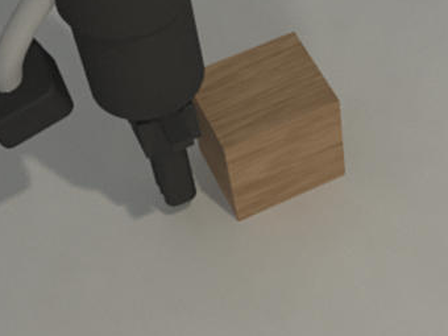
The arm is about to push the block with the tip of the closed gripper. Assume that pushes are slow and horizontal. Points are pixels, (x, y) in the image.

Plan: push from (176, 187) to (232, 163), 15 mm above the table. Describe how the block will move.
It slides along with almost no turn.
